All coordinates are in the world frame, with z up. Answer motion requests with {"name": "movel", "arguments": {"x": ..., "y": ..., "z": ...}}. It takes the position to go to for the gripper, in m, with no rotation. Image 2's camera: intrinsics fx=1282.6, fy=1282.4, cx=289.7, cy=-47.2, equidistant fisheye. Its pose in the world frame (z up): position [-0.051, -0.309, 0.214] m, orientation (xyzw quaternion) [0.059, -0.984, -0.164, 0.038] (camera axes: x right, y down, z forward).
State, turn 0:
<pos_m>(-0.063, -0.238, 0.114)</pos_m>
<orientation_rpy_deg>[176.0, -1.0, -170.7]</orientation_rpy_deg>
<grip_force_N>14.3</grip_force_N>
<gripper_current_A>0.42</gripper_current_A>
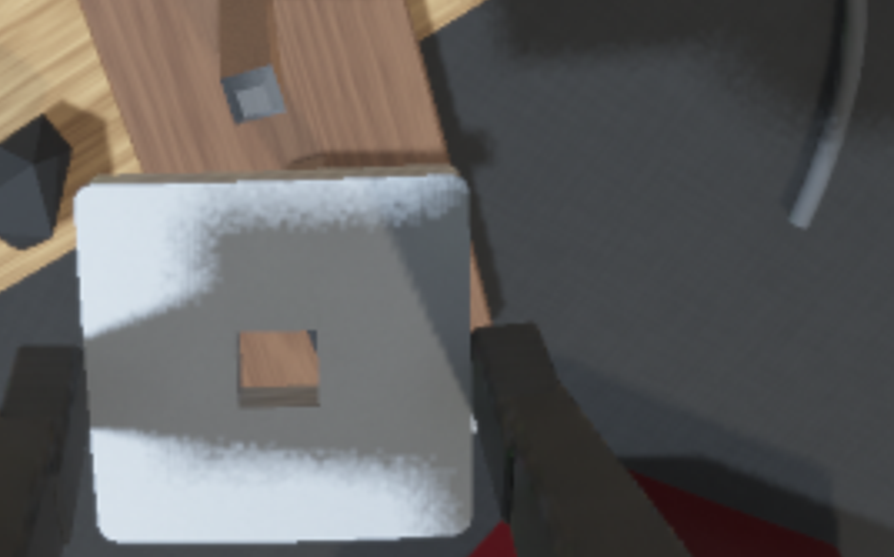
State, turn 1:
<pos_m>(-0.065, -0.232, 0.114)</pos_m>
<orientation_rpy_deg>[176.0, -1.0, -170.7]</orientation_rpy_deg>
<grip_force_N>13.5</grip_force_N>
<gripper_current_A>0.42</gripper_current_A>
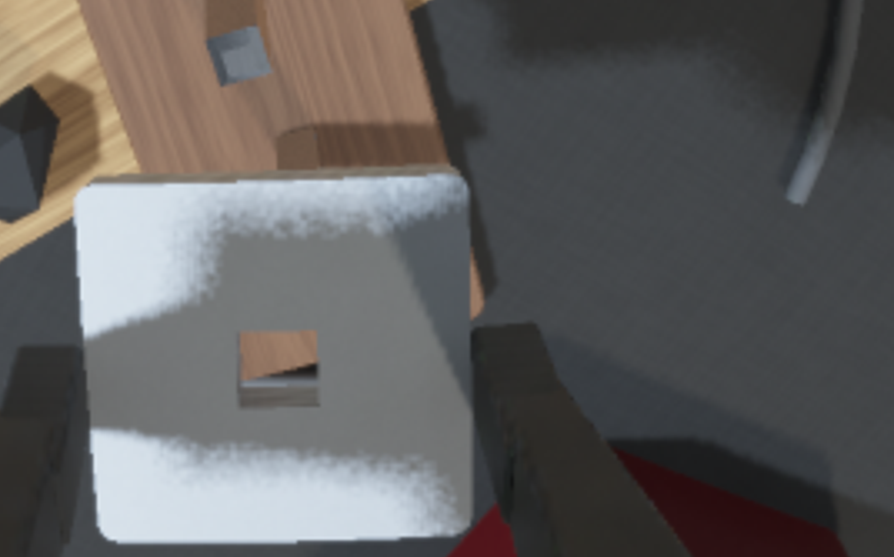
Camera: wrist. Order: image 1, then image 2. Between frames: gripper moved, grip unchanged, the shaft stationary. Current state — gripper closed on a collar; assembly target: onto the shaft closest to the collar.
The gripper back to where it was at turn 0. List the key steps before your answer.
Now at (-0.065, -0.232, 0.114)
Move by (0.002, -0.006, 0.000)
x: -0.065 + 0.002 = -0.063
y: -0.232 - 0.006 = -0.238
z: 0.114 + 0.000 = 0.114
=> {"name": "movel", "arguments": {"x": -0.063, "y": -0.238, "z": 0.114}}
